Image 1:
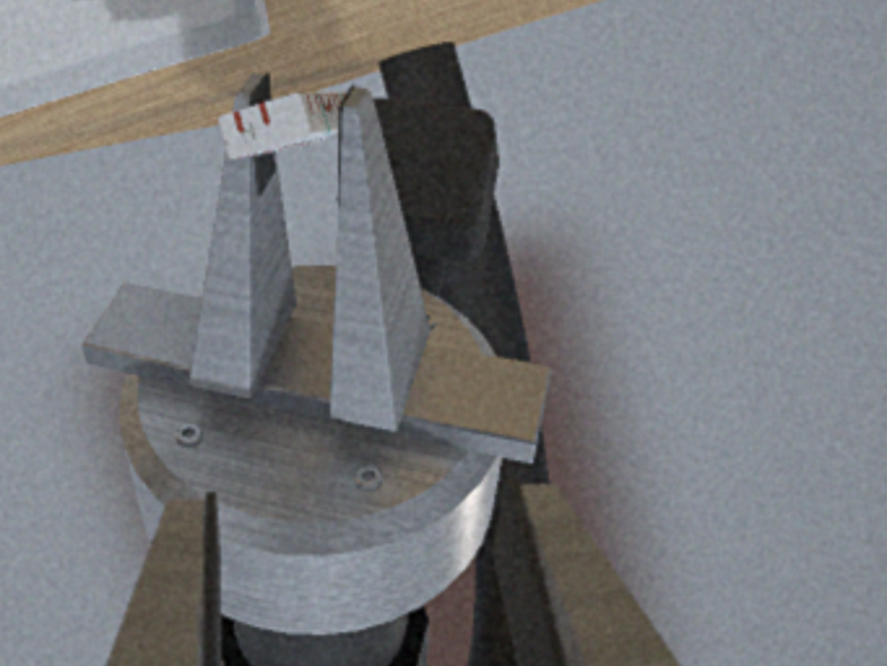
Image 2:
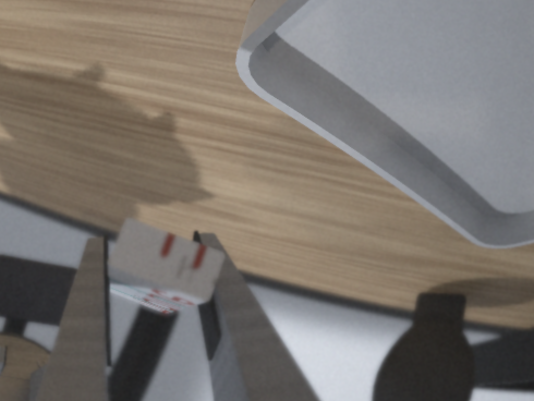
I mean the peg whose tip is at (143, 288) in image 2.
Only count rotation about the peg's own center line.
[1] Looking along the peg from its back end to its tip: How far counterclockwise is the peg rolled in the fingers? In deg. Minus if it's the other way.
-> -24
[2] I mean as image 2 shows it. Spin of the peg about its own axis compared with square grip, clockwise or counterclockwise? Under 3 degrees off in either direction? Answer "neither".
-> Clockwise
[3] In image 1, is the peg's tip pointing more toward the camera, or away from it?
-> Toward
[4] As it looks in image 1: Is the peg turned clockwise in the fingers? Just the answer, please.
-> No
